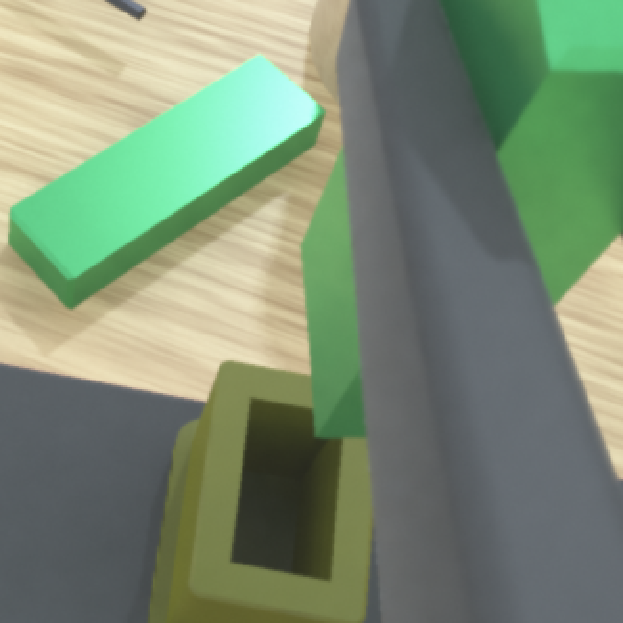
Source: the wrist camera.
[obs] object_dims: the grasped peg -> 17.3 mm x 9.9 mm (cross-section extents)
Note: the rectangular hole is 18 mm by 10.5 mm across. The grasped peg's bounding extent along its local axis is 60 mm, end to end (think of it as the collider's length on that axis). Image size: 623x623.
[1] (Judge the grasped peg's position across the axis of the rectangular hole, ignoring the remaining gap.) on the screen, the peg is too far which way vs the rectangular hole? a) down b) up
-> b
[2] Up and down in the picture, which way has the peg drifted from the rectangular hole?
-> Up
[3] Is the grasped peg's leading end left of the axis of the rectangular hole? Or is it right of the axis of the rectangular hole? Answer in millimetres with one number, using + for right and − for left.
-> 1.0
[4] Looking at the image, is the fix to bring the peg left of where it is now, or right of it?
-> The fix is to bring it left.
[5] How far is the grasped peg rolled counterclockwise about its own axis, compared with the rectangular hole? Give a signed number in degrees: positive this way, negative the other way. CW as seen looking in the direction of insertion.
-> 10
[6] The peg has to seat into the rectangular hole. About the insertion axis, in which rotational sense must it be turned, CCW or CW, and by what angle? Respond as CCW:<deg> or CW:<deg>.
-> CW:10
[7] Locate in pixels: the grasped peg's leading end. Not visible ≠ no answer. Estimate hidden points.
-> (362, 342)
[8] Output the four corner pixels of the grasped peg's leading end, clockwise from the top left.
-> (308, 257), (399, 259), (420, 432), (322, 430)
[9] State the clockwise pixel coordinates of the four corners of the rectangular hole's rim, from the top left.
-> (250, 397), (345, 414), (330, 581), (230, 562)
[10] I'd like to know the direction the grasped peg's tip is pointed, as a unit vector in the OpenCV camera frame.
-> [-0.04, 0.50, 0.87]
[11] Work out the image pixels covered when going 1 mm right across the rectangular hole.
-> 9.3
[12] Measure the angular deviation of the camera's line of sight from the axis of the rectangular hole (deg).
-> 17°
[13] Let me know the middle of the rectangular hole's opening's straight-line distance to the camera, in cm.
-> 15.1 cm
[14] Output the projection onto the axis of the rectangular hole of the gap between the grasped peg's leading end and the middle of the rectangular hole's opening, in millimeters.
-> 34.2 mm
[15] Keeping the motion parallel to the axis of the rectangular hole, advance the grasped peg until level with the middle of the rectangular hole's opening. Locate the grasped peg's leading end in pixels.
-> (296, 450)
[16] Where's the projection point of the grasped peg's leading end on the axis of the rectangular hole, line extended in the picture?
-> (355, 385)
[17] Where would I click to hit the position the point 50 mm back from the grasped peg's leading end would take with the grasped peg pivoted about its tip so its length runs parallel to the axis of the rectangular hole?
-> (557, 24)
